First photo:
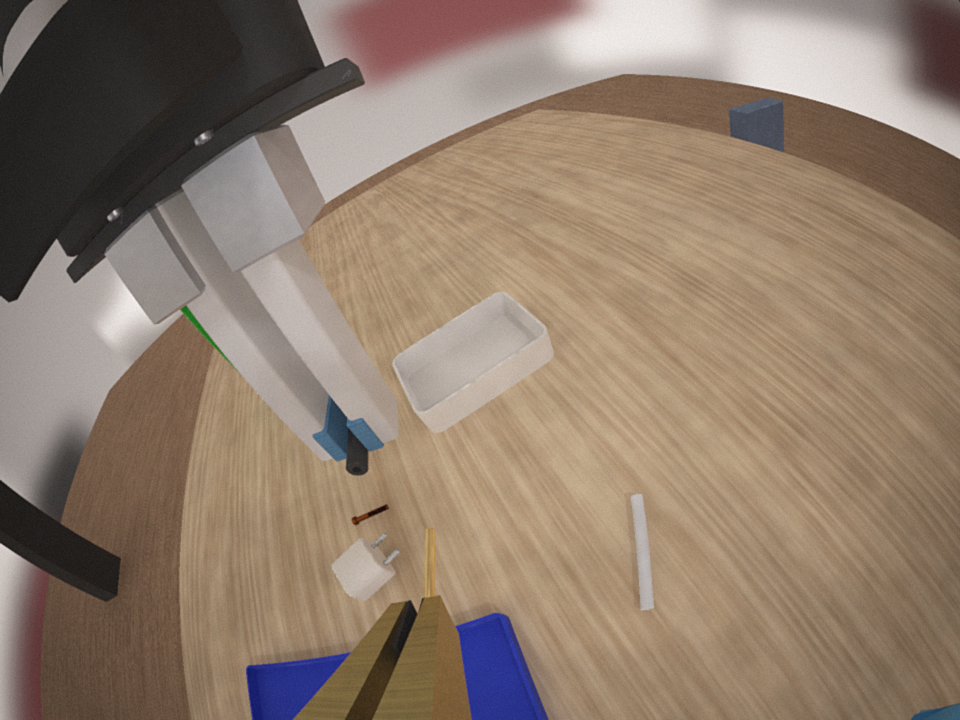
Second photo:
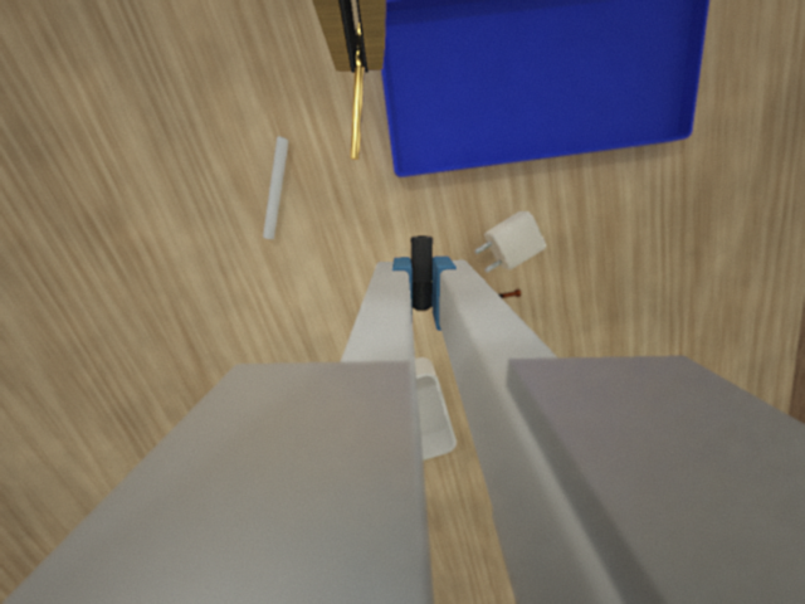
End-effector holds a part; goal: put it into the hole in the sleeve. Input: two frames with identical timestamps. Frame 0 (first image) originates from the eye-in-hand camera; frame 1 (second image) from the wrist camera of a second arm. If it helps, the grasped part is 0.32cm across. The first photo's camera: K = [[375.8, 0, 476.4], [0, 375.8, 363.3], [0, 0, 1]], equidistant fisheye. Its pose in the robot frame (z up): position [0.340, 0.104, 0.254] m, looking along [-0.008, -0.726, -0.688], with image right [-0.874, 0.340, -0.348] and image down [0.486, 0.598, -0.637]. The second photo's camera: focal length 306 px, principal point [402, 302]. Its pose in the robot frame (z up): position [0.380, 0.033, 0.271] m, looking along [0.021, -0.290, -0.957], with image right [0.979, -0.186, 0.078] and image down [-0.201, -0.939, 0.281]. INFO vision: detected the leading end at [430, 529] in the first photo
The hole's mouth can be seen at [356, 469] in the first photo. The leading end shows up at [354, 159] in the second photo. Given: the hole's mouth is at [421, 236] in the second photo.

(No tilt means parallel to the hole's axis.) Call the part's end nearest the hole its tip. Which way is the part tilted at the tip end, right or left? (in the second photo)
Left
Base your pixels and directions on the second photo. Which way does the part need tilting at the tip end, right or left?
Right
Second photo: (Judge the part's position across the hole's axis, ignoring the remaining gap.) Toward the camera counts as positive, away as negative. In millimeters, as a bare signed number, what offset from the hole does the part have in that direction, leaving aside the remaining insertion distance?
-7
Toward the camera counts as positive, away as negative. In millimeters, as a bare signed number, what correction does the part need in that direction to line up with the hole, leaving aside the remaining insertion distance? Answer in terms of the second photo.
7
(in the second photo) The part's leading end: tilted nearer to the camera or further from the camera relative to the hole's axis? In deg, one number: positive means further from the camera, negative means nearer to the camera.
0
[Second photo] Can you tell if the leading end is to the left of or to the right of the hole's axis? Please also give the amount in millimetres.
left, 23 mm
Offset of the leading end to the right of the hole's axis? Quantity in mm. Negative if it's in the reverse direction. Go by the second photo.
-23
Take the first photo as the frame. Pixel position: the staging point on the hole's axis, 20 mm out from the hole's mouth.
[355, 519]
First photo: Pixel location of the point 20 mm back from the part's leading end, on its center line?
[429, 590]
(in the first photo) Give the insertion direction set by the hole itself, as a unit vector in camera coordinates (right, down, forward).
[-0.17, -0.62, 0.76]
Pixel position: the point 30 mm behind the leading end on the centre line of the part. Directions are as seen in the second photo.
[360, 56]
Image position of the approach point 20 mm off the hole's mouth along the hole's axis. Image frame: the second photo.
[421, 177]
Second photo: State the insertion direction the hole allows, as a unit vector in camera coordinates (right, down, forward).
[0.02, 0.94, 0.35]
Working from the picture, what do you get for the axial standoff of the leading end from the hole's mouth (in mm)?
27 mm
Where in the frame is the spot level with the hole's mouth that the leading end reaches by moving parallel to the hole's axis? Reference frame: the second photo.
[359, 235]
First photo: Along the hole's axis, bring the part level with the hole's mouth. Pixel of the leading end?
[423, 462]
